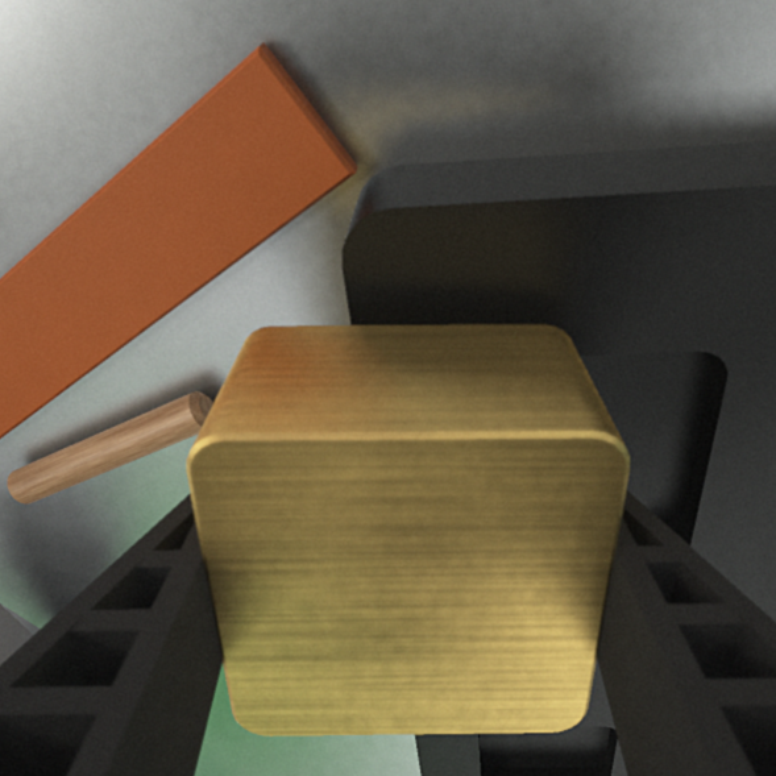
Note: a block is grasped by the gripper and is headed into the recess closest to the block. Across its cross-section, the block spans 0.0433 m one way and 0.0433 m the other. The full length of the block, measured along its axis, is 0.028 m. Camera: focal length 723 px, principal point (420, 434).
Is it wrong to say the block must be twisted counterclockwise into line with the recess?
No
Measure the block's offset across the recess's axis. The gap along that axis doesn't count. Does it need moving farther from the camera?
Yes.
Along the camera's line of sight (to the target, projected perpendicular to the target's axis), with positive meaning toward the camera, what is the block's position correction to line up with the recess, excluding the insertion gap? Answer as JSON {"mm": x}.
{"mm": -10.8}
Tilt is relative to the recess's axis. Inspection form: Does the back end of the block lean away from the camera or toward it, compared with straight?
The back end leans 8° toward the camera.
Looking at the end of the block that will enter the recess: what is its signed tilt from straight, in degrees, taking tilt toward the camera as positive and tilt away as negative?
-8°
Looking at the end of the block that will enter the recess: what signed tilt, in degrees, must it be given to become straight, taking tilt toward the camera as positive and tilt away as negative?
8°
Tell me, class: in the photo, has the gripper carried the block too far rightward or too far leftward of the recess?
It has carried it too far leftward.
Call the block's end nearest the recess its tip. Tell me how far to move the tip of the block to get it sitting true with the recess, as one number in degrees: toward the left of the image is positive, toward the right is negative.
-4°
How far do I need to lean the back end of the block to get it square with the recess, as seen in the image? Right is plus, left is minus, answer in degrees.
-4°
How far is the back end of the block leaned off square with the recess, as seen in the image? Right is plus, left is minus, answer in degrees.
4°
